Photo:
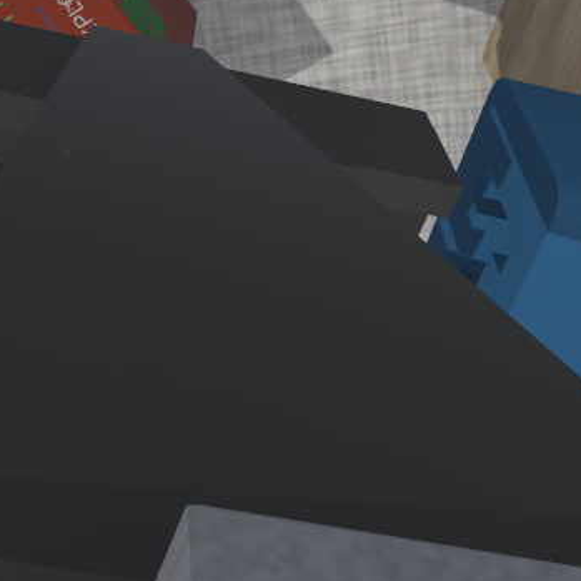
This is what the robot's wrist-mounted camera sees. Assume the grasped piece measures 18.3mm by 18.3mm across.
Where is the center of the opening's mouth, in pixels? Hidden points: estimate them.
(474, 253)
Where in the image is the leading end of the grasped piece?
(417, 202)
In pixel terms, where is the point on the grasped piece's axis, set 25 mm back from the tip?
(241, 166)
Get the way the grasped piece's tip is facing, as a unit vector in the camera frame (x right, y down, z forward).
[0.97, 0.21, 0.12]
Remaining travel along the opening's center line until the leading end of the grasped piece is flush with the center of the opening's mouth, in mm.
10.3 mm
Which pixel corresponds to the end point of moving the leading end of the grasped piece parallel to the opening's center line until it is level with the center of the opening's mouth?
(491, 218)
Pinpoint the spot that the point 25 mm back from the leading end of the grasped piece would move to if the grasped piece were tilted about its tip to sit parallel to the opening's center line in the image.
(238, 161)
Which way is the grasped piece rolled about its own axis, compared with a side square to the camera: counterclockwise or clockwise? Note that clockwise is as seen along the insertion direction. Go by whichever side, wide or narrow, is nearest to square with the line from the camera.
Clockwise
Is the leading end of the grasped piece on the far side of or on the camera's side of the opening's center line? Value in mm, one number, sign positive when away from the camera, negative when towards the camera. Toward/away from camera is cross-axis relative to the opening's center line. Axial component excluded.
-3.5
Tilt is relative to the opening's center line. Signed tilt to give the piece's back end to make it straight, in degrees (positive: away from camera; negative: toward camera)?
+7°
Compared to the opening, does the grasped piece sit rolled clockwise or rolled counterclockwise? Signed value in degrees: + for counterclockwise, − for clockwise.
-1
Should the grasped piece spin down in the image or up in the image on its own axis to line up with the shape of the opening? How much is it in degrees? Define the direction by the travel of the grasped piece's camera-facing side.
1 deg up
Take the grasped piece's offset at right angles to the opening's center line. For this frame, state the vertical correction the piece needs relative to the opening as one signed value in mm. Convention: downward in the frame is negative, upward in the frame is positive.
-5.2 mm
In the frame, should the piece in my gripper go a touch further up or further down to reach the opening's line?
down
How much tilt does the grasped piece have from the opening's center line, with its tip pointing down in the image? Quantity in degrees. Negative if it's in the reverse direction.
-1
